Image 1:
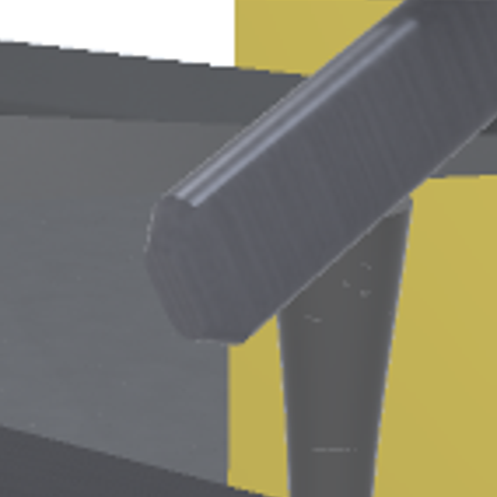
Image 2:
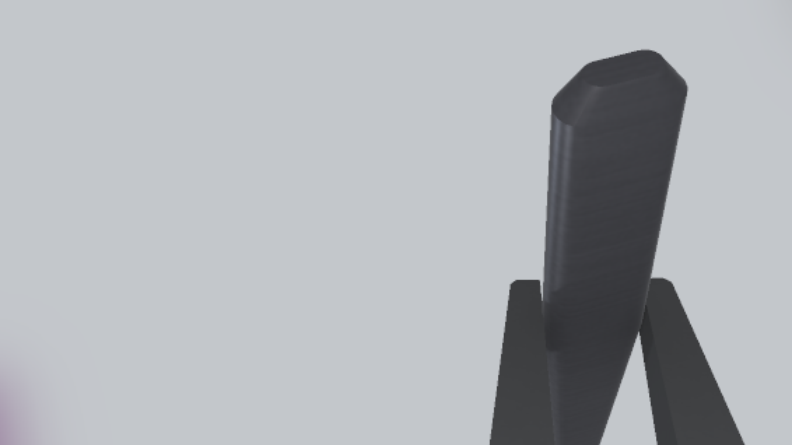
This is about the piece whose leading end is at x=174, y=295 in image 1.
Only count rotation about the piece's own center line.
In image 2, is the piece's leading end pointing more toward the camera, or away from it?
Toward

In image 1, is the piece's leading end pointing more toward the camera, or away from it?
Toward

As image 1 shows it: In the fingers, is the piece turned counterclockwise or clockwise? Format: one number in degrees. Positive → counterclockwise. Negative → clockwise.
+17
